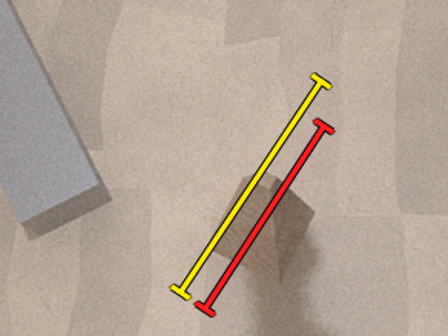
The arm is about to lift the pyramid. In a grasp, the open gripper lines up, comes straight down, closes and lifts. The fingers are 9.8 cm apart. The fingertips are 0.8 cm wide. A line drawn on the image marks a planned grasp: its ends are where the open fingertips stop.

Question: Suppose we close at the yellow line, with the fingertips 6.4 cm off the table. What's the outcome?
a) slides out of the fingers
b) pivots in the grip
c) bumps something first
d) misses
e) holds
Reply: e
